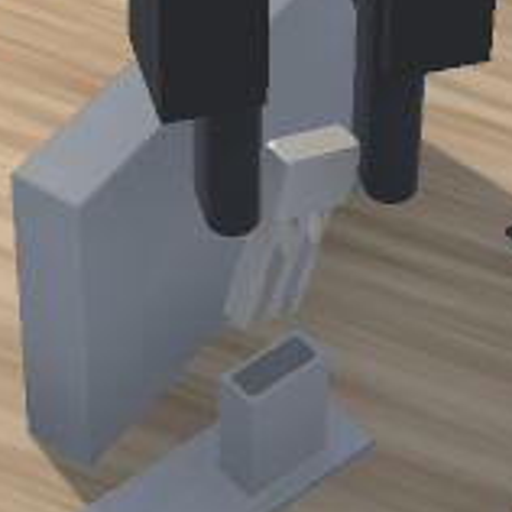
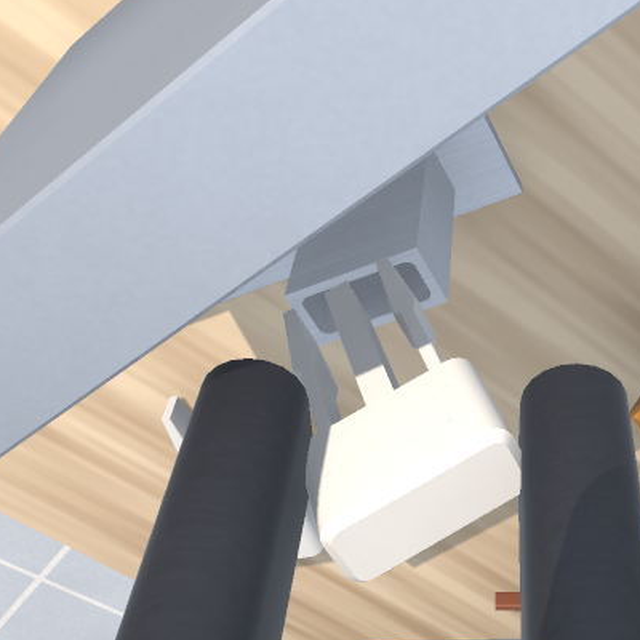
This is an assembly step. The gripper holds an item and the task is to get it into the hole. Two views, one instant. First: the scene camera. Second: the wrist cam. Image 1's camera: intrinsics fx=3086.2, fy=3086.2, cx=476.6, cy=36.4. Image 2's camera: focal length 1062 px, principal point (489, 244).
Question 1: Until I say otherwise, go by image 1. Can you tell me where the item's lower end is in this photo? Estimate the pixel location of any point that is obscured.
(259, 312)

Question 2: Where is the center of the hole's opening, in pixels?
(273, 366)

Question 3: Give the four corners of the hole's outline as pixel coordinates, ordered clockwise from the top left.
(229, 377), (295, 334), (318, 355), (252, 398)

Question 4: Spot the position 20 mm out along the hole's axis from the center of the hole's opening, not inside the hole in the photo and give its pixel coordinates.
(275, 303)

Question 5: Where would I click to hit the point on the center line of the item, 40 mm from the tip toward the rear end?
(312, 158)

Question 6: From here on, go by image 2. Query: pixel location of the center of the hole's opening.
(366, 298)

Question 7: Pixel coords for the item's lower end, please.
(345, 303)

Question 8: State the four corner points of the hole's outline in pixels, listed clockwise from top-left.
(298, 300), (411, 259), (433, 297), (323, 336)

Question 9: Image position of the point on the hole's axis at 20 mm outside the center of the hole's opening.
(350, 392)

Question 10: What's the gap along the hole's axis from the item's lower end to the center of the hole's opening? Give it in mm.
10.0 mm

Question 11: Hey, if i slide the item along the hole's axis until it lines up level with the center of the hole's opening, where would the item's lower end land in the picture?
(354, 260)

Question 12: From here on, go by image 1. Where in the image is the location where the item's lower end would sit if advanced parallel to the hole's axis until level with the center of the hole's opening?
(258, 343)

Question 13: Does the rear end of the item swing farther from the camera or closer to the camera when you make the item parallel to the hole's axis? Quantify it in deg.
Closer, 13°

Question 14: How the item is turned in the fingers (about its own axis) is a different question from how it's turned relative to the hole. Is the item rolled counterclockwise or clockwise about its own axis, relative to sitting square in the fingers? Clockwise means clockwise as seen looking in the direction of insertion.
Counterclockwise

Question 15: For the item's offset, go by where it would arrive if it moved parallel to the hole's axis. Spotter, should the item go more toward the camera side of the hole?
Yes

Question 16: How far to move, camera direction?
6.3 mm toward the camera.

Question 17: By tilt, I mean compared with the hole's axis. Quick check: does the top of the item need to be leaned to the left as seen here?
Yes.

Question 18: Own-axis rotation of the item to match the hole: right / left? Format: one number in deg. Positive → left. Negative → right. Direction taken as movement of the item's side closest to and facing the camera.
-1

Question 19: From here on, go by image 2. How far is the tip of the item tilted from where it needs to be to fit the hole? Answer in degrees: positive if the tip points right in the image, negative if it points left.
-16°

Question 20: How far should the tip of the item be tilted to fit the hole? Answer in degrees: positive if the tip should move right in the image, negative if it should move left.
+16°
